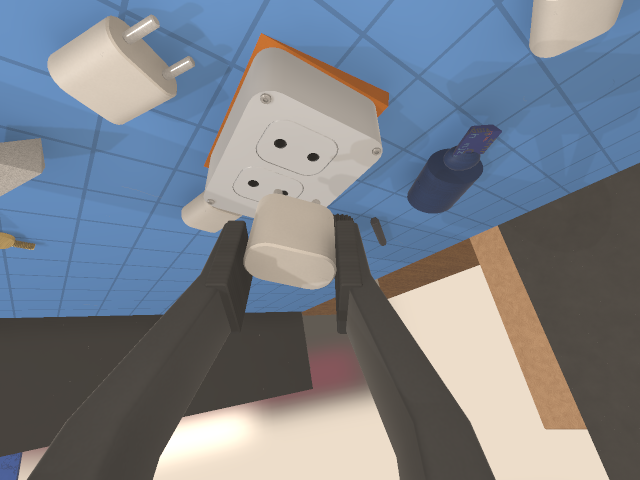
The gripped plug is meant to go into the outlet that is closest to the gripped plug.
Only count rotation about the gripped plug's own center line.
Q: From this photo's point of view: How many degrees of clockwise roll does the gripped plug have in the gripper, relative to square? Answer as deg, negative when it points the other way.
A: 17.8
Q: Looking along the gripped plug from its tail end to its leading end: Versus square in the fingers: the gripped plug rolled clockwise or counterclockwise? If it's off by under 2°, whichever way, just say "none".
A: Clockwise
